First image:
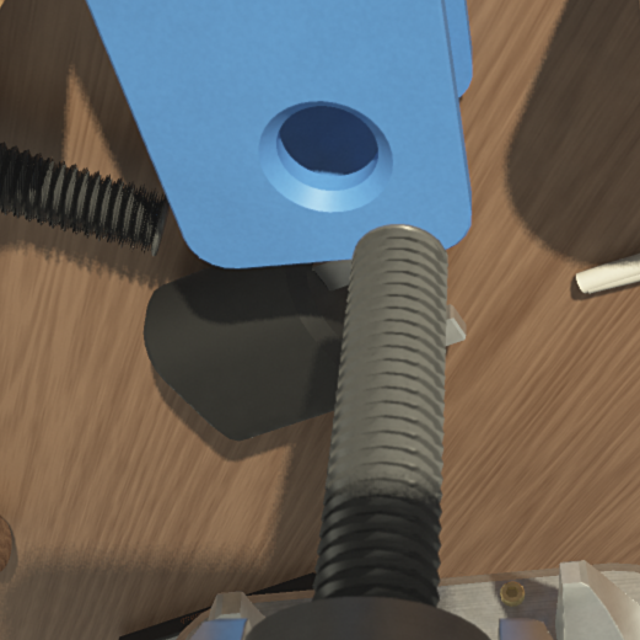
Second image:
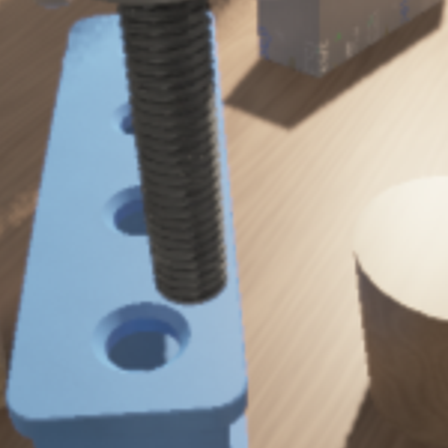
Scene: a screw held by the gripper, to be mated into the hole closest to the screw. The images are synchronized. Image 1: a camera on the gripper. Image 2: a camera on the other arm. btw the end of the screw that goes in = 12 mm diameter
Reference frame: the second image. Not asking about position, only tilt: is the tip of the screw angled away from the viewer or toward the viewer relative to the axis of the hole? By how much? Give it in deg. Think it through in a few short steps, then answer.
If it were straight, the screw would be seen about 48° from end-on
It's seen about 48° from end-on
Its back end leans 48 - 48 = 0°
Answer: 0°
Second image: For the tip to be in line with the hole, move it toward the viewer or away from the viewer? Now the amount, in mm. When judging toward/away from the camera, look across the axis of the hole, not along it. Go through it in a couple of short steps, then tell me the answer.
The second image: tip at [191, 281], hole at [140, 336]
The first image: tip at [400, 258], hole at [326, 159]
Let g be the gap along the axis, d the offset away from the second image's camera, and s the offset to the right in the second image
s ≈ 9.4 mm
In the second image it looks 7.2 mm out along the axis: 0.71 g + 0.7 d - 0.03 s = 7.2
In the first image it looks 10.0 mm out along the axis: 0.6 g - 0.73 d - 0.33 s = 10.0
Solving: g = 15.6 mm, d = -5.1 mm
Answer: away, 5.1 mm
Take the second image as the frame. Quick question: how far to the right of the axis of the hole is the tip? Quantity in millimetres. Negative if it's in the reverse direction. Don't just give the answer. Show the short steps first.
Tip at [191, 281], hole at [140, 336]
Gap along the axis ≈ 15.6 mm
Pushed straight in, it lands at [198, 350]
Its miss has a component of 55.0 px to the right
Scale that way ≈ 5.85 px/mm
Offset = 55.0 / 5.85 = 9.4 mm
Answer: +9.4
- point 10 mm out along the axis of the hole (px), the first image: [318, 208]
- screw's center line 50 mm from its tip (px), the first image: [373, 630]
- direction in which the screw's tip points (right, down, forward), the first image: [0.00, -0.76, 0.65]
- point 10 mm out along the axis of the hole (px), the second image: [134, 293]
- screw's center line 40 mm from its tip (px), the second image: [168, 56]
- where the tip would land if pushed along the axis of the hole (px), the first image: [406, 179]
